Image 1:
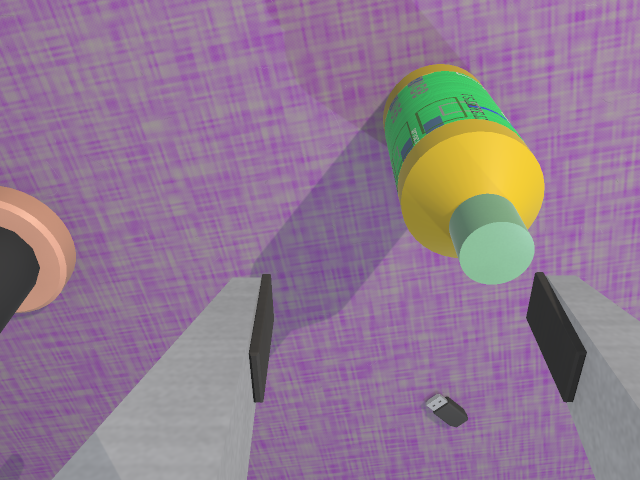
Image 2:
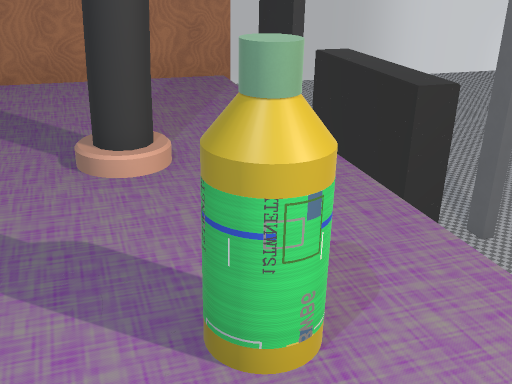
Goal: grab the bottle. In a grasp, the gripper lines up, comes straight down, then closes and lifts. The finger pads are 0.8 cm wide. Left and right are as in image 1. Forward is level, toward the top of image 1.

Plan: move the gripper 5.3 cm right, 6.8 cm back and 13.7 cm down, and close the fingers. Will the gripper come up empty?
No.

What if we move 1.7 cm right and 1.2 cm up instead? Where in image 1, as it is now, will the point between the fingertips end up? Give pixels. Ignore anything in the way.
(536, 349)

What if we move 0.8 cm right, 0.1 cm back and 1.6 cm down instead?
(438, 242)

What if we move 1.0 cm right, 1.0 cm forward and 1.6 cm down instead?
(460, 190)

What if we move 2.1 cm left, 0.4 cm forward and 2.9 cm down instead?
(273, 186)
